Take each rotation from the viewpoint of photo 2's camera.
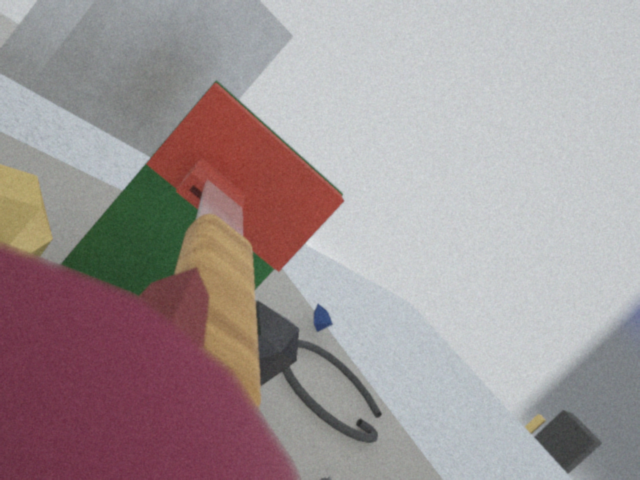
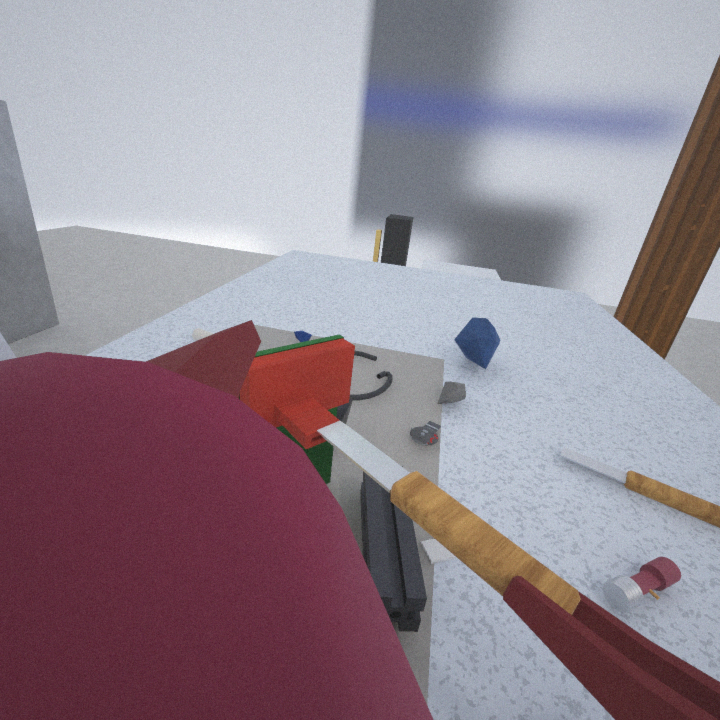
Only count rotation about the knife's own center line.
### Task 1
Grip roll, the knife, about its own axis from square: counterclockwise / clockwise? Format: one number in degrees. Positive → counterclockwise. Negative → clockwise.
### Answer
28
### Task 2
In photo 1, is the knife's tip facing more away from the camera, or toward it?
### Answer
Away
